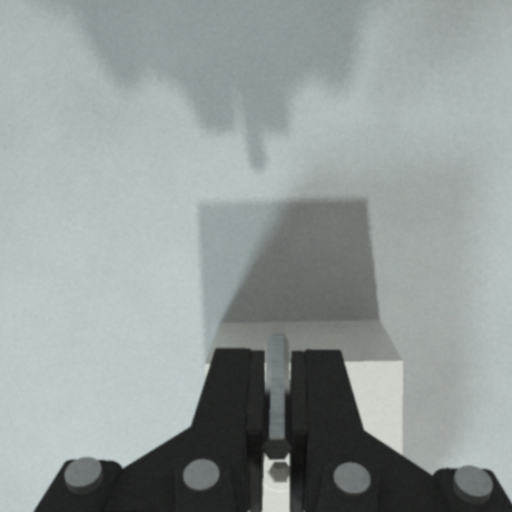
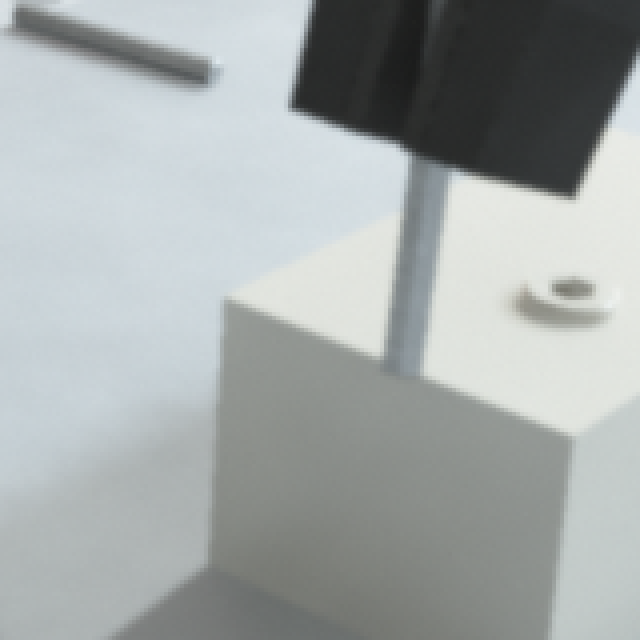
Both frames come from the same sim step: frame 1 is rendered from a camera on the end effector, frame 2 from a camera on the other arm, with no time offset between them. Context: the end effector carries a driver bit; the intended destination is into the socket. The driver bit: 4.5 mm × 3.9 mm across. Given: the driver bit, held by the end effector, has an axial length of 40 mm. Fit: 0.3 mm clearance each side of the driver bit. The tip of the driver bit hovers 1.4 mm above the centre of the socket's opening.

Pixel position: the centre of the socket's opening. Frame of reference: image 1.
(280, 471)
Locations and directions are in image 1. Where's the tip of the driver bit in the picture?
(278, 341)
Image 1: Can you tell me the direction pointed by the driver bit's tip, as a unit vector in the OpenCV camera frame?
[0.03, -0.24, 0.97]
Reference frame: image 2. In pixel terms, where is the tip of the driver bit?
(402, 370)
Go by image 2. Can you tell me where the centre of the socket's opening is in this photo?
(571, 288)
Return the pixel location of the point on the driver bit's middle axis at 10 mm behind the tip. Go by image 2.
(415, 272)
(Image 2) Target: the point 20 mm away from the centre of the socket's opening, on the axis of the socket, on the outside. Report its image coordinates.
(592, 109)
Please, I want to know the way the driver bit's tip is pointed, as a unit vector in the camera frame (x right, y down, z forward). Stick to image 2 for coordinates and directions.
[-0.13, 0.94, 0.31]
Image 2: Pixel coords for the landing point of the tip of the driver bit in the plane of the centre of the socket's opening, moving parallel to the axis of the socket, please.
(400, 383)
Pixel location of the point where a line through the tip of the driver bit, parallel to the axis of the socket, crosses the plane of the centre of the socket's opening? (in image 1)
(278, 339)
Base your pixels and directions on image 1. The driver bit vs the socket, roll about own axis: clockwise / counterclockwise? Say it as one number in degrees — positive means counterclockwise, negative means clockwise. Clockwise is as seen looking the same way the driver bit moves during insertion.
-2
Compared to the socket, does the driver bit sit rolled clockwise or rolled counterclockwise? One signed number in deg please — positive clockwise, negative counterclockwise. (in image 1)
2
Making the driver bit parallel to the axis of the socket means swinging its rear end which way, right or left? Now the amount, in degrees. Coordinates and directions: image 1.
0 degrees
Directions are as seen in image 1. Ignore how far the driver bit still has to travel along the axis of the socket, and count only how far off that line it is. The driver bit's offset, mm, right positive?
-0.9 mm
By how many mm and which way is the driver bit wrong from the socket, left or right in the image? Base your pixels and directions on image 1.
0.9 mm left
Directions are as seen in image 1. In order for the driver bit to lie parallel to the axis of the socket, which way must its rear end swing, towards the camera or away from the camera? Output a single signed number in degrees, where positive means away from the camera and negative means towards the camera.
-5
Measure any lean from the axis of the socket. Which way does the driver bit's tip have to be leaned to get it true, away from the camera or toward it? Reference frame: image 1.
Away
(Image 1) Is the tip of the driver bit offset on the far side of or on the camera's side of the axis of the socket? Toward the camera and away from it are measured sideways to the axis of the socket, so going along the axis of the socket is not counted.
camera's side
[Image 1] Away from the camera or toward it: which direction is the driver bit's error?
Toward the camera.
